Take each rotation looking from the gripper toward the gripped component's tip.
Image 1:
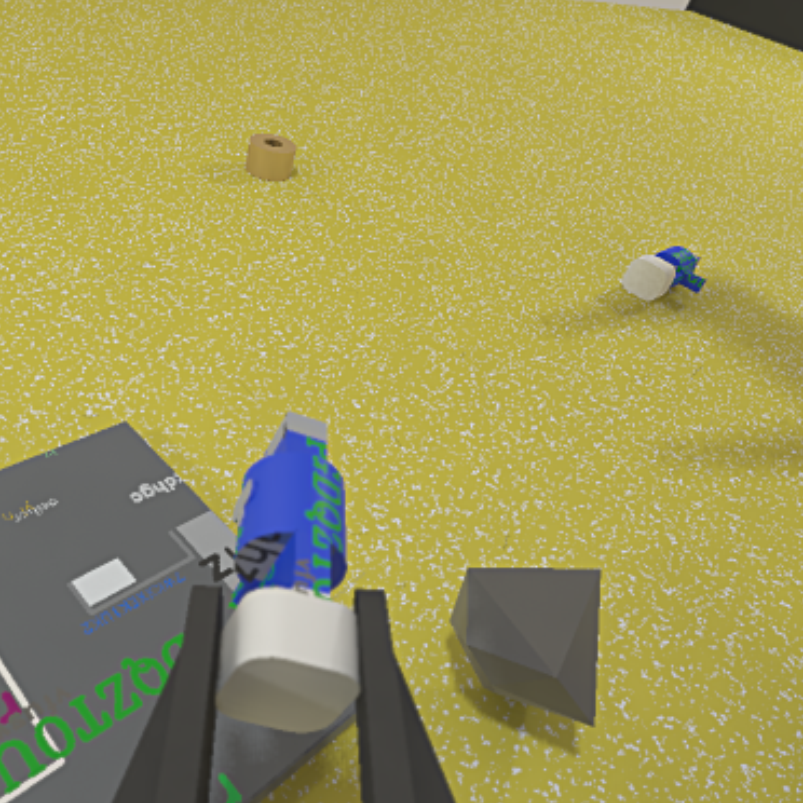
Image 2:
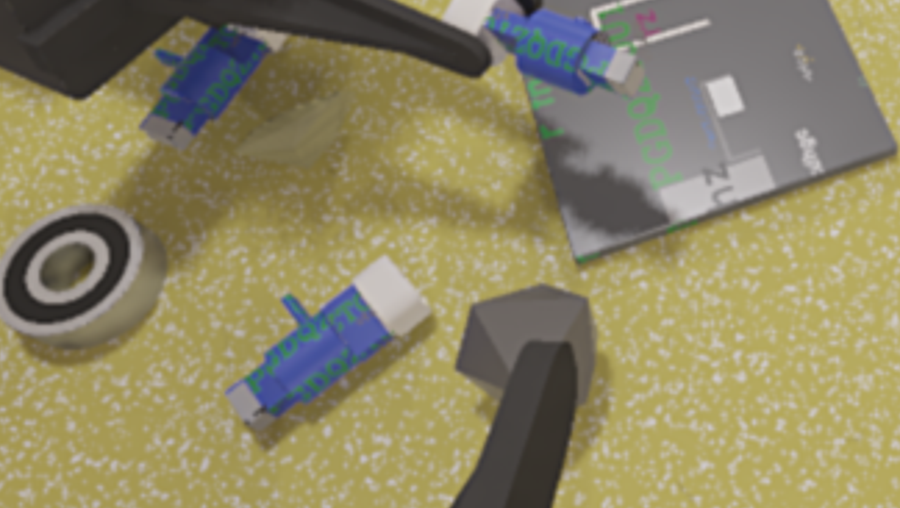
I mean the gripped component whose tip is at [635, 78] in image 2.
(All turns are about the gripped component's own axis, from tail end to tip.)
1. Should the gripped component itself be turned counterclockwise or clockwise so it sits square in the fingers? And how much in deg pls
counterclockwise, 21 degrees
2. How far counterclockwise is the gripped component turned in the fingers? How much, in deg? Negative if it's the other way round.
-21
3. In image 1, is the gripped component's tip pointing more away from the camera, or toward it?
away
